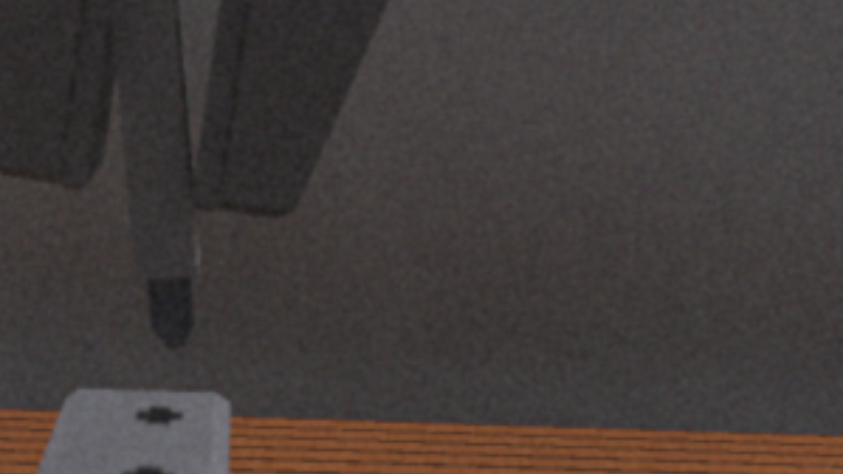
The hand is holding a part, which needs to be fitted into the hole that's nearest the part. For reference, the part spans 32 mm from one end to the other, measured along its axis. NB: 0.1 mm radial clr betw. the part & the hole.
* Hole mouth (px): (159, 415)
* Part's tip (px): (175, 346)
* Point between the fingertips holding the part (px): (143, 185)
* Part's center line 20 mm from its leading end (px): (156, 126)
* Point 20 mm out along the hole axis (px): (157, 196)
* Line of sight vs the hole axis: 68 degrees

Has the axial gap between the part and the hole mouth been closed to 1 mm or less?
No
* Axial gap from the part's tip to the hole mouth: 6 mm
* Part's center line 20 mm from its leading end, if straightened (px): (174, 126)
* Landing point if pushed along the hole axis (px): (175, 414)

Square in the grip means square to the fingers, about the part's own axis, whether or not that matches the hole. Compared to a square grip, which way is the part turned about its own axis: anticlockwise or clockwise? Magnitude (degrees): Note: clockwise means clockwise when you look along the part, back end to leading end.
Hard to tell from this view: probably between 14 degrees clockwise and 17 degrees anticlockwise. A closer look or another angle would help.

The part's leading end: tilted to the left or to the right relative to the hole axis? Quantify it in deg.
5 degrees right

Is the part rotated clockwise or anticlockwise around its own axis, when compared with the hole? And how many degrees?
Hard to tell from this view: somewhere between 11 degrees clockwise and 21 degrees anticlockwise. I'd look again from closer, or from another side.

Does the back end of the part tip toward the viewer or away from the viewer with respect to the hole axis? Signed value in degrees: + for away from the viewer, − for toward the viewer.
1
